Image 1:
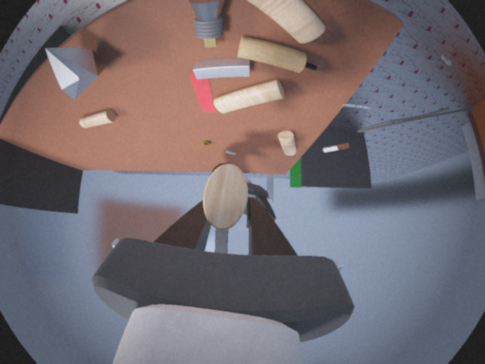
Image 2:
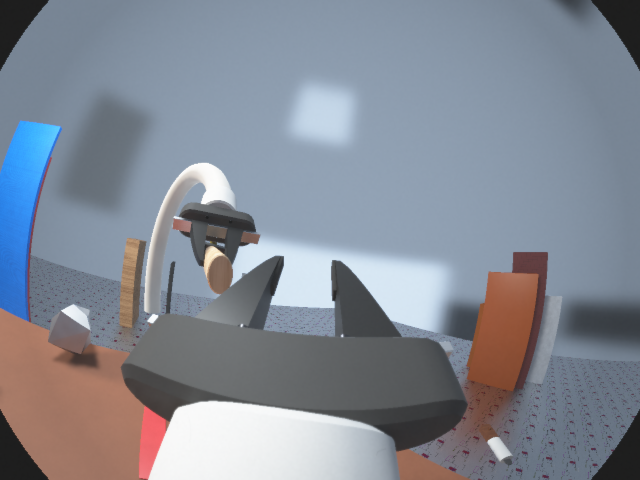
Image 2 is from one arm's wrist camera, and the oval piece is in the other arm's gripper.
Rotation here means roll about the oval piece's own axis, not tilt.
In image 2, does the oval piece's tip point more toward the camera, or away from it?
toward
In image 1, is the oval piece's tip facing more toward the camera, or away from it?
away
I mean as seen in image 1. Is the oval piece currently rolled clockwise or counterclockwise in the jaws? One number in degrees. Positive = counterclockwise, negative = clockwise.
-4
